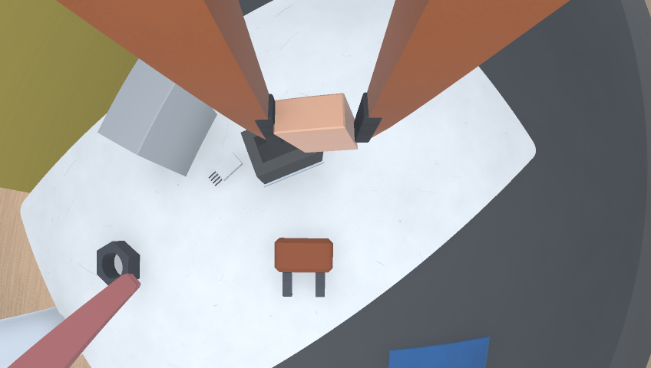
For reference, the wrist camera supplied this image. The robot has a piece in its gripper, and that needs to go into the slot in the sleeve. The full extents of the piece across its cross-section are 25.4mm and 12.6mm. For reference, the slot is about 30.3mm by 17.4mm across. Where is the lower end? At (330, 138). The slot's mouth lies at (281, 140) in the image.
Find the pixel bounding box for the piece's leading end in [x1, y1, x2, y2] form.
[306, 125, 356, 151]
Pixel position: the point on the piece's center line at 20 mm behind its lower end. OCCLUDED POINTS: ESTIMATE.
(322, 128)
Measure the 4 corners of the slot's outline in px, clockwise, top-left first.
(253, 137), (299, 119), (309, 144), (262, 163)
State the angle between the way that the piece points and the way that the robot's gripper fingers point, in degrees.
13
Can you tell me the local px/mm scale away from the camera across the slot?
1.6
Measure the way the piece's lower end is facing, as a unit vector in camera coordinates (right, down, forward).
[0.19, 0.06, 0.98]
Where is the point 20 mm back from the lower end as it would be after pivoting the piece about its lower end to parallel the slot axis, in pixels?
(333, 124)
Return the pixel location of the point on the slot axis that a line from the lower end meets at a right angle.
(273, 119)
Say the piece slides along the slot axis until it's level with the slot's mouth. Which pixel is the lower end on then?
(327, 156)
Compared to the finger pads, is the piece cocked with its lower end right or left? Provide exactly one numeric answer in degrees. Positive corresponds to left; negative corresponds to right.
-13
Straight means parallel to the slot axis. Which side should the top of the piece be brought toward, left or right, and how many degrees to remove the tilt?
Right, 15°
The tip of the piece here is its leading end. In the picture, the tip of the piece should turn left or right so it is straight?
left
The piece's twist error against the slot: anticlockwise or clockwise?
The twist error is clockwise.
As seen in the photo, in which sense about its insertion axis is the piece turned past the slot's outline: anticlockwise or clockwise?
clockwise
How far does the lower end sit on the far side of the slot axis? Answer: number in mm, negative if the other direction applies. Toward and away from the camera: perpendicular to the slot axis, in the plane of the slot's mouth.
-12.6
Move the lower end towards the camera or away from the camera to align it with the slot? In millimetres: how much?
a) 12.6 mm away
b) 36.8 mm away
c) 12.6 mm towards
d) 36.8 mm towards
a
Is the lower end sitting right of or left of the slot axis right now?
right
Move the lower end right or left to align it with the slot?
left
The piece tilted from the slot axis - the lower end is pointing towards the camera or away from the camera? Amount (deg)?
3 degrees away
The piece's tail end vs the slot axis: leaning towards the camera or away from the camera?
towards
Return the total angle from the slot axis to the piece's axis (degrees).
15
